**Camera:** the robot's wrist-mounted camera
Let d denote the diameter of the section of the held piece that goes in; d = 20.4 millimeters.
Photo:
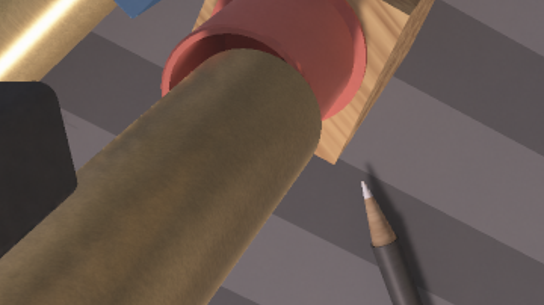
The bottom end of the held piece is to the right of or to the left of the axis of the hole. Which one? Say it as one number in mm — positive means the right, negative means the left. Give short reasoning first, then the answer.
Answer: Tip at [252, 116], hole at [237, 100]
Gap along the axis ≈ 8.0 mm
Pushed straight in, it lands at [267, 100]
Its miss has a component of 30.7 px to the right
Scale that way ≈ 6.49 px/mm
Offset = 30.7 / 6.49 = 4.7 mm
So: 4.7

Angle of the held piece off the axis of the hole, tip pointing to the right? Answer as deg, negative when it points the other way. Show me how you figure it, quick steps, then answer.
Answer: Tip at [252, 116]
50 mm back along its center line: [125, 257]
If it were straight, that would be at [125, 257]
The difference has a component of 0.0 px to the right
At about 8.83 px/mm, that's 0.0 / 8.83 = 0.0 mm
Its tail end leans asin(0.0 / 50) = 0° that way
So: 0

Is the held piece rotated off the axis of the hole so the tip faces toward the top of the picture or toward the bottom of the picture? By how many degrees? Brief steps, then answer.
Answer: Tip at [252, 116]
50 mm back along its center line: [125, 257]
If it were straight, that would be at [125, 257]
The difference has a component of 0.0 px toward the top of the picture
At about 8.28 px/mm, that's 0.0 / 8.28 = 0.0 mm
Its tail end leans asin(0.0 / 50) = 0° that way
So: 0°

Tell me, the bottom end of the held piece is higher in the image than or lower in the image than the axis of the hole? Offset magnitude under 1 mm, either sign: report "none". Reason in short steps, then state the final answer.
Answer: Tip at [252, 116], hole at [237, 100]
Gap along the axis ≈ 8.0 mm
Pushed straight in, it lands at [267, 100]
Its miss has a component of 0.7 px toward the top of the picture
Scale that way ≈ 6.39 px/mm
Offset = 0.7 / 6.39 = 0.1 mm
So: none
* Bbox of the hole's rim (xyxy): [169, 33, 304, 164]
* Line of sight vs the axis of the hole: 25°
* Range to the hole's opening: 20.5 cm
